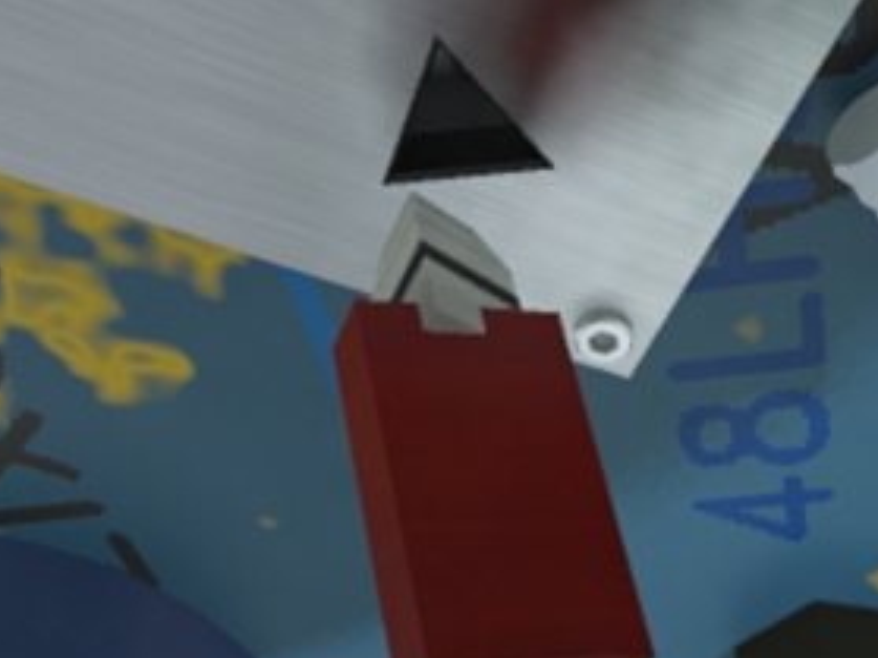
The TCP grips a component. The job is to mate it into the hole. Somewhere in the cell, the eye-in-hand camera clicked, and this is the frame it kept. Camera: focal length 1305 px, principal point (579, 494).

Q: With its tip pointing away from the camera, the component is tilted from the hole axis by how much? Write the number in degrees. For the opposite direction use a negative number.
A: -12
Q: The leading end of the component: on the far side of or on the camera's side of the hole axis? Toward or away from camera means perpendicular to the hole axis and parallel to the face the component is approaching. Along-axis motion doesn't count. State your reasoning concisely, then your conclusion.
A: Tip at (421, 223), hole at (458, 132)
Gap along the axis ≈ 8.4 mm
Pushed straight in, it lands at (431, 172)
Its miss has a component of 44.4 px away from the camera
Scale that way ≈ 8.5 px/mm
Offset = 44.4 / 8.5 = 5.2 mm
Answer: Far side
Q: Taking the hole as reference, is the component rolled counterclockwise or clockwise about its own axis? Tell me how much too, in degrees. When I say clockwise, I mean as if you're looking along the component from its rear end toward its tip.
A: 1° clockwise
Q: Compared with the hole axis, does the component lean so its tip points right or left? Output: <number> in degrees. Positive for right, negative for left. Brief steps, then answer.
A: Tip at (421, 223)
30 mm back along its center line: (485, 495)
If it were straight, that would be at (381, 448)
The difference has a component of 113.0 px right
At about 11.95 px/mm, that's 113.0 / 11.95 = 9.5 mm
Its rear end leans asin(9.5 / 30) = 18° that way, so its tip points left
Answer: -18
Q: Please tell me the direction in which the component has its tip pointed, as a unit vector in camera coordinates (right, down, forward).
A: [-0.24, -0.88, 0.42]
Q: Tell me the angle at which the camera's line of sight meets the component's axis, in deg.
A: 52
